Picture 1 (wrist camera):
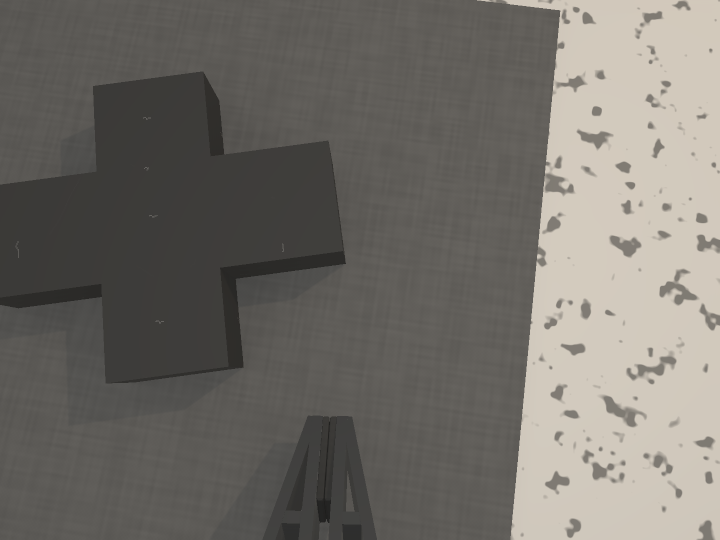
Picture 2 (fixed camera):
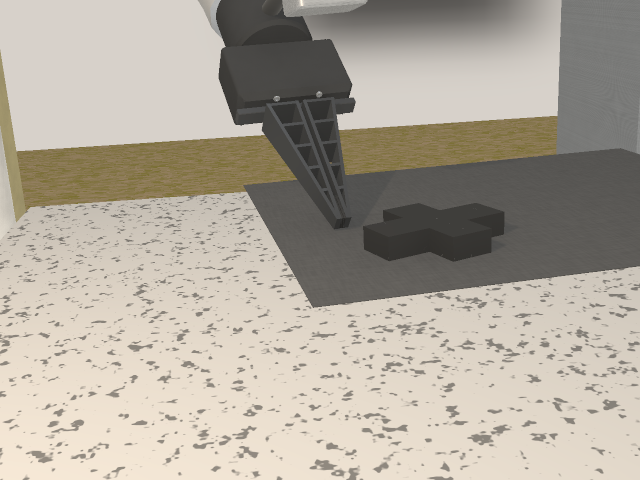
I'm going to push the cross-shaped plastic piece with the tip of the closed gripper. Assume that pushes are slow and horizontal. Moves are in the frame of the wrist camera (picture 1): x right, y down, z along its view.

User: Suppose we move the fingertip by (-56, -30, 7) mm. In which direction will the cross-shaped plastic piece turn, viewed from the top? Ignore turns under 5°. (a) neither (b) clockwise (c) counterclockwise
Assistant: b

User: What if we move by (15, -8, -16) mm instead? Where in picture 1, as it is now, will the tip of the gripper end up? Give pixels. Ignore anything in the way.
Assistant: (394, 413)

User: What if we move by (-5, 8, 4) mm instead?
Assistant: (311, 455)
